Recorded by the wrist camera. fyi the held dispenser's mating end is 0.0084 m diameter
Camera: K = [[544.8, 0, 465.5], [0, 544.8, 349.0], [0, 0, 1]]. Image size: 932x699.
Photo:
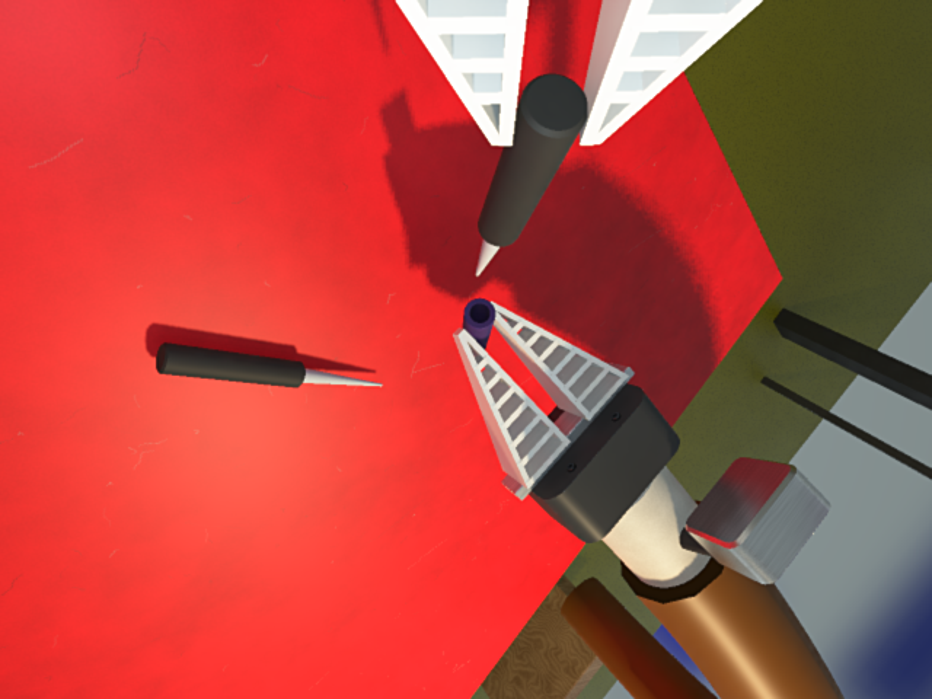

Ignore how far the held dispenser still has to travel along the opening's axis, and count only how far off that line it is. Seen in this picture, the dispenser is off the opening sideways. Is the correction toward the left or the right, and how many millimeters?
Toward the right, 4.1 mm
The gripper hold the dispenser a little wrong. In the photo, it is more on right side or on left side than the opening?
Left side
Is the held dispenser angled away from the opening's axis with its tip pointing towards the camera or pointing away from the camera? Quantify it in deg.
3° away
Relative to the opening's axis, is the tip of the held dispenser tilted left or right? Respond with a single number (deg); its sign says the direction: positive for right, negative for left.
-5
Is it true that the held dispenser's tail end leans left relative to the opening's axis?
No
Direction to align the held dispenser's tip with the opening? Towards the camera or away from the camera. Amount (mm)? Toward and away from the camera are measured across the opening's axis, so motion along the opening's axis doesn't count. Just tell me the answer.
13.2 mm towards
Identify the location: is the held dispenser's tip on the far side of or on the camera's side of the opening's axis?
Far side
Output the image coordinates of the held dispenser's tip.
(477, 274)
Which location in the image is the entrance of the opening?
(479, 313)
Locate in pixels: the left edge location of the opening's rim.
(469, 311)
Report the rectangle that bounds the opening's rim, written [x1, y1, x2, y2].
[469, 303, 490, 323]
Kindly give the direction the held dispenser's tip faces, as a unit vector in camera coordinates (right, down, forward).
[-0.11, 0.15, 0.98]
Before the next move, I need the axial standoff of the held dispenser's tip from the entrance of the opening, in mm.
12.9
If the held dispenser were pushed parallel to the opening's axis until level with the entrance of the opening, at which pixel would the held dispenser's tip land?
(475, 284)
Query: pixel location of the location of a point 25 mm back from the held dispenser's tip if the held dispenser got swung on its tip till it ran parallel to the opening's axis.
(480, 251)
